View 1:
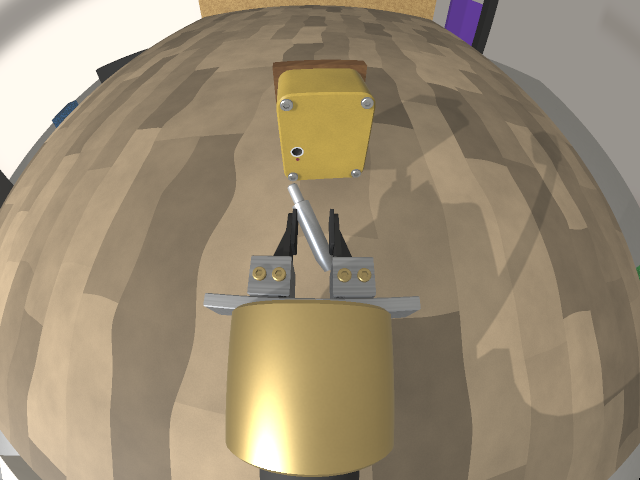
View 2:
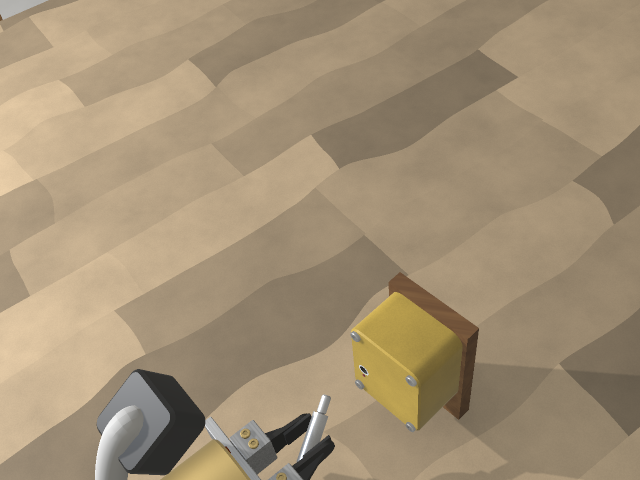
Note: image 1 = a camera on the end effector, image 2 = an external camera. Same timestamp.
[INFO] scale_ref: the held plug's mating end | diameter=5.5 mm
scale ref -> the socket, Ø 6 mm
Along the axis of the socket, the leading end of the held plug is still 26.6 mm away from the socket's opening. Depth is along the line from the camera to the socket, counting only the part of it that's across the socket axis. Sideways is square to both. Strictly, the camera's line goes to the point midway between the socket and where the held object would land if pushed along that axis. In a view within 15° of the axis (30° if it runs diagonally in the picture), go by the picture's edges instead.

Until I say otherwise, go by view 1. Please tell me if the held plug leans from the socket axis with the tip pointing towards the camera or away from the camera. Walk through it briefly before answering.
If it were straight, the held plug would be seen about 47° from end-on
It's seen about 75° from end-on
Its back end leans 75 - 47 = 28° away from the camera, so its tip points towards the camera
Answer: towards

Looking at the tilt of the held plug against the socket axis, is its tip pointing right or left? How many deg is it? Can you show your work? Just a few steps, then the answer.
Tip at x=291, y=184
30 mm back along its center line: x=315, y=237
If it were straight, that would be at x=293, y=234
The difference has a component of 22.4 px right
At about 2.1 px/mm, that's 22.4 / 2.1 = 10.7 mm
Its back end leans asin(10.7 / 30) = 21° that way, so its tip points left
Answer: left, 21°

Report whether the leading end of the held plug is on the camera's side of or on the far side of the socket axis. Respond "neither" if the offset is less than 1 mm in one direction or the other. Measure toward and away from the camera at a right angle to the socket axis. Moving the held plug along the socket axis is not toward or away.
neither

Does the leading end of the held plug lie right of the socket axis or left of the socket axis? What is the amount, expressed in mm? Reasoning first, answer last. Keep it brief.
Tip at x=291, y=184, socket at x=297, y=151
Gap along the axis ≈ 26.6 mm
Pushed straight in, it lands at x=290, y=152
Its miss has a component of 6.5 px left
Scale that way ≈ 1.7 px/mm
Offset = 6.5 / 1.7 = 3.8 mm
Answer: left, 3.8 mm
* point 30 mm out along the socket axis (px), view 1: x=299, y=189
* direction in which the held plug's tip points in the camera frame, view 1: [-0.41, -0.91, 0.06]
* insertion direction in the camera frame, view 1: [-0.09, -0.84, 0.53]
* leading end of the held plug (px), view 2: x=327, y=395
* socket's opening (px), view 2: x=363, y=370
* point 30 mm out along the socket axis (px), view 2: x=327, y=403
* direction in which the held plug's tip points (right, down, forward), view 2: [0.33, -0.93, 0.18]
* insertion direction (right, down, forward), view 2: [0.72, -0.57, 0.40]
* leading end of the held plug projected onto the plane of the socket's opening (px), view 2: x=359, y=366
